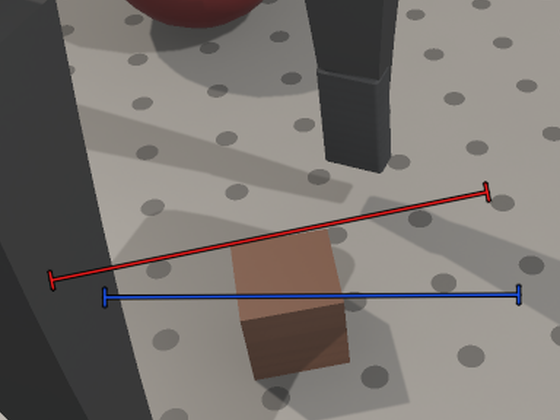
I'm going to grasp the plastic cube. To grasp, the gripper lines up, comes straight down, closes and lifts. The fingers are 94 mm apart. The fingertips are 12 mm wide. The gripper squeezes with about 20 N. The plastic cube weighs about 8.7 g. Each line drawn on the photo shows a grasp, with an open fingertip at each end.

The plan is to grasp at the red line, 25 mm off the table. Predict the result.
The fingers miss it, and close on air.
